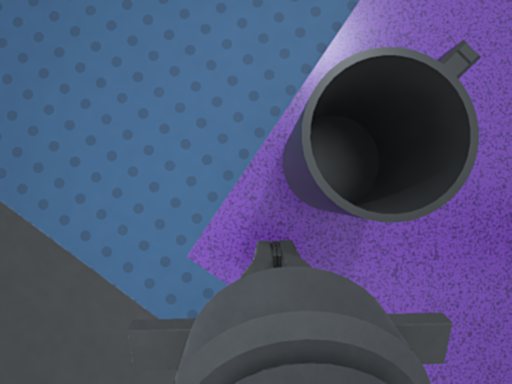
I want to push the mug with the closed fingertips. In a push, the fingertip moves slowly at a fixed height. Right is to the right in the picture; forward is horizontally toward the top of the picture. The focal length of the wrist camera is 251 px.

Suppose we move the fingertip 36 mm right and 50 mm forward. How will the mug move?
It slides along with almost no turn.
